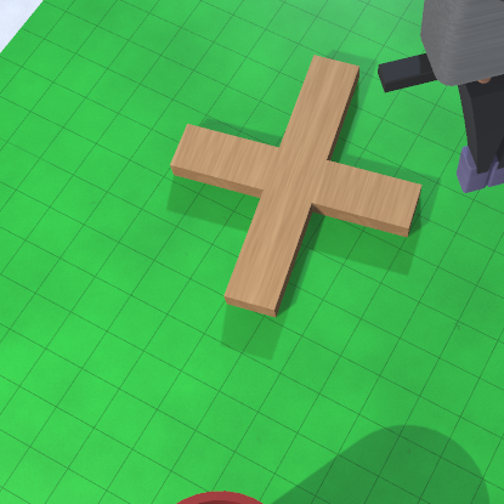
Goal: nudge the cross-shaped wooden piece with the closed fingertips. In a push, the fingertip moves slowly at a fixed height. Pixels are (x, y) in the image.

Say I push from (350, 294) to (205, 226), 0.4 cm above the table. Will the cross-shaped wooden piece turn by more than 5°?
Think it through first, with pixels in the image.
In the image, it goes mostly left.
The center of mass is at (295, 179).
The push's line passes below the center of mass.
Pushing left, below the center of mass, turns it clockwise.
Answer: Yes
